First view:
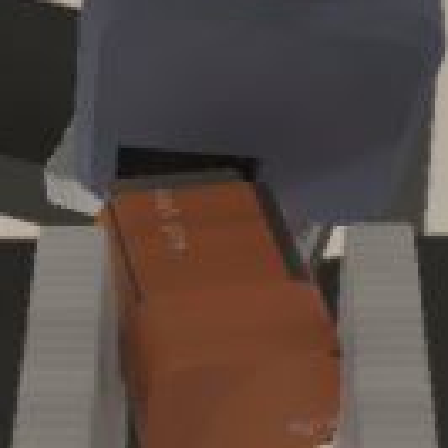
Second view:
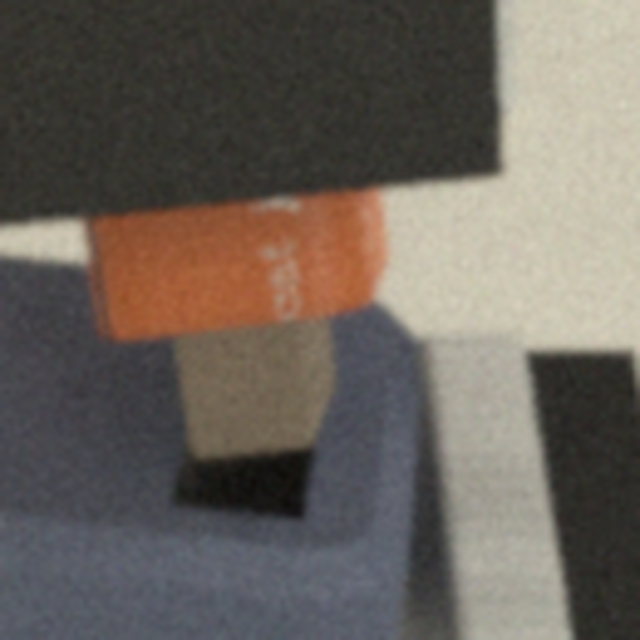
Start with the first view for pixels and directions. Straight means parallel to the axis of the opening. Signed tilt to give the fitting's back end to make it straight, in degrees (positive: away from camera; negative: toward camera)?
+13°
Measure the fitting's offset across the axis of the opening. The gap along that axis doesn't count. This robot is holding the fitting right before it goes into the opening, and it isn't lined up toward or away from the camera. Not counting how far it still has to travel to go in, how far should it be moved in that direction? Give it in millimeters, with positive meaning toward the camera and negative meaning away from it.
+0.8 mm
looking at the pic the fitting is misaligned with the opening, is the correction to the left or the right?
to the right
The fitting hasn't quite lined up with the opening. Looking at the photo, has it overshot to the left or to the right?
It has overshot to the left.
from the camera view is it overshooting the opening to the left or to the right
to the left
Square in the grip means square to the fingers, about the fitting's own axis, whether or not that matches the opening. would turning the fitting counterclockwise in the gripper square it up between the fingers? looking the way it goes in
yes
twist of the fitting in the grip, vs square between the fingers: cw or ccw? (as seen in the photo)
cw
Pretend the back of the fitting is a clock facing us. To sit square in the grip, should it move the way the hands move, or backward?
It should move backward, 7°.
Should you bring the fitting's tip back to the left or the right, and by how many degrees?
The right, 15°
